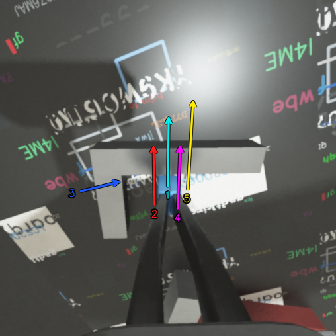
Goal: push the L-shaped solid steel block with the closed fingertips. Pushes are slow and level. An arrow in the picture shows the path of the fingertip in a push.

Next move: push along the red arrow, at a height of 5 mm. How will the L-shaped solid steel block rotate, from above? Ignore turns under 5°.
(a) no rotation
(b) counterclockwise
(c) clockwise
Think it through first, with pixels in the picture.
The push goes from [154, 204] to [153, 147].
In the picture, it goes mostly up.
The center of mass is at [154, 172].
The push's line passes through the center of mass.
Pushing up, through the center of mass, slides it with almost no turn.
Answer: a
